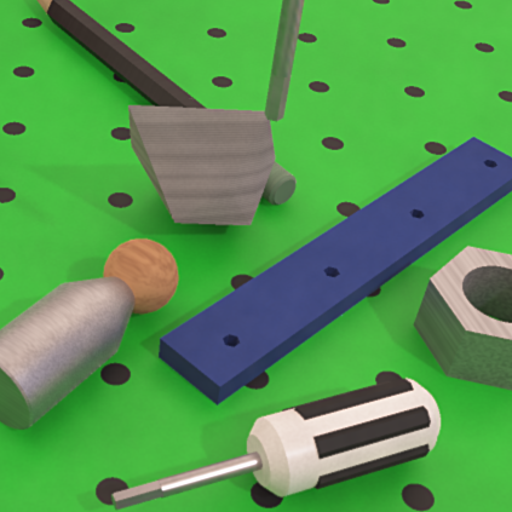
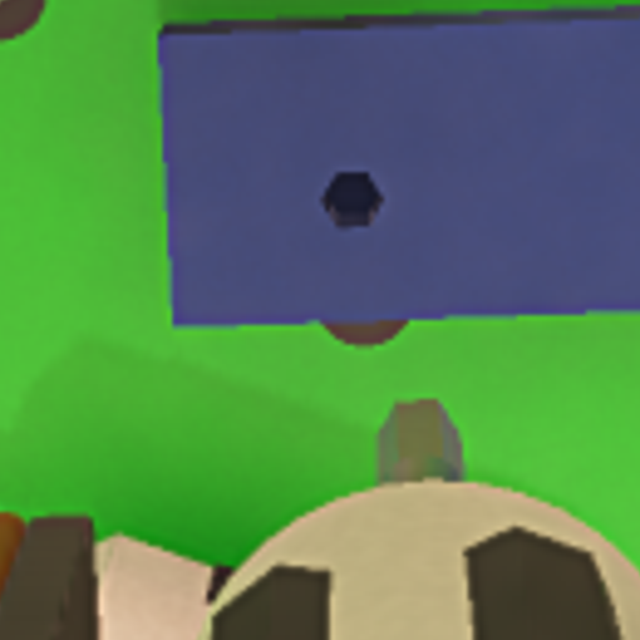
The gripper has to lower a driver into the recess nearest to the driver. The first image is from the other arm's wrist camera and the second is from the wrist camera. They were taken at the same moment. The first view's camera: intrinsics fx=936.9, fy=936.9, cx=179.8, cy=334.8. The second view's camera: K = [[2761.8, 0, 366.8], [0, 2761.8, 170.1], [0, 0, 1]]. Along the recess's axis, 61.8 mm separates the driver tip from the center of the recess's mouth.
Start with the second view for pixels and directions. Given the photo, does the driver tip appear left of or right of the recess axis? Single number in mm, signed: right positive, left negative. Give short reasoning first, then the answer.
Tip at (418, 434), recess at (352, 200)
Gap along the axis ≈ 61.8 mm
Pushed straight in, it lands at (401, 181)
Its miss has a component of 49.4 px right
Scale that way ≈ 14.55 px/mm
Offset = 49.4 / 14.55 = 3.4 mm
Final answer: 3.4

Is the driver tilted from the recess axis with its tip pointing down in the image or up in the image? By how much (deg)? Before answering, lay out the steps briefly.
Tip at (418, 434)
20 mm back along its center line: (427, 575)
If it were straight, that would be at (427, 575)
The difference has a component of 0.0 px down in the image
At about 24.14 px/mm, that's 0.0 / 24.14 = 0.0 mm
Its back end leans asin(0.0 / 20) = 0° that way
Final answer: 0 degrees

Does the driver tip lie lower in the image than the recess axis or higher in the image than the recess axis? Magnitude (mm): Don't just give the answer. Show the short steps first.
Tip at (418, 434), recess at (352, 200)
Gap along the axis ≈ 61.8 mm
Pushed straight in, it lands at (401, 181)
Its miss has a component of 18.6 px up in the image
Scale that way ≈ 14.28 px/mm
Offset = 18.6 / 14.28 = 1.3 mm
Final answer: Higher, 1.3 mm
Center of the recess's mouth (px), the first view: (231, 340)
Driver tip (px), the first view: (273, 116)
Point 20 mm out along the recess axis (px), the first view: (241, 280)
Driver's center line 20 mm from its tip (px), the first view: (289, 23)
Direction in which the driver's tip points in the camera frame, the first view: [-0.07, 0.69, 0.72]
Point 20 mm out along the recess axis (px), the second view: (350, 264)
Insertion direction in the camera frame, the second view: [0.00, -0.19, 0.98]
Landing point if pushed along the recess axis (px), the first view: (237, 331)

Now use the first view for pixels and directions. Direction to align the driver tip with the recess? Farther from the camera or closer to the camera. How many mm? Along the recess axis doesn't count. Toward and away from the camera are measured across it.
Closer, 3.5 mm

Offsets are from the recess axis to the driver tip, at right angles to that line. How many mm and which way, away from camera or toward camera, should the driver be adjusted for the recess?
3.5 mm toward the camera.

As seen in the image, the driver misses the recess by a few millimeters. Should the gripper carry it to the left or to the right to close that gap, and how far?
To the left, 1.1 mm

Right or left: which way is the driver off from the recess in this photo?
It's off to the right.
